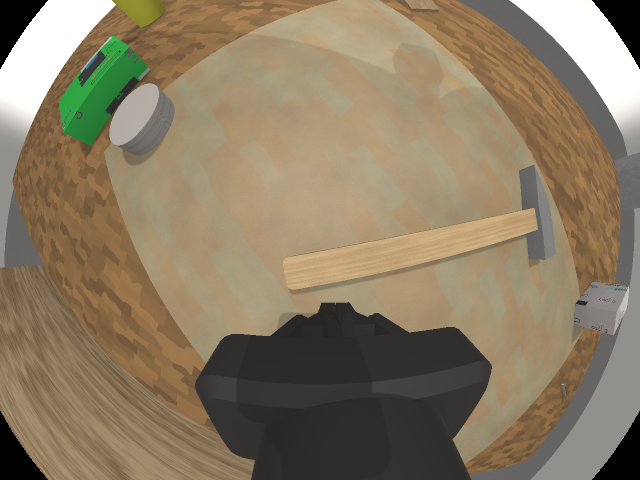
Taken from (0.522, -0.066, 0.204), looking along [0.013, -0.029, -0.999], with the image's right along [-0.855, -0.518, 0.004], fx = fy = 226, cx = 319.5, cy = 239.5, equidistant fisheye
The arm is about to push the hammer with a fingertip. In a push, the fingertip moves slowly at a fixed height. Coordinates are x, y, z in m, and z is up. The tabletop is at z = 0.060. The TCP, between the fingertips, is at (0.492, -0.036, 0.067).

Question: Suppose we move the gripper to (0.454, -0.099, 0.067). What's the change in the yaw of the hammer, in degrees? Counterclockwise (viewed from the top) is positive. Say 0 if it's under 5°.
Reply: 0

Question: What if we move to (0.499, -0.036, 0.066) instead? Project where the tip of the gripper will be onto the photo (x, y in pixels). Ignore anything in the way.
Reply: (325, 306)

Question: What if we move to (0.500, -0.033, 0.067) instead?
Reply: (321, 311)
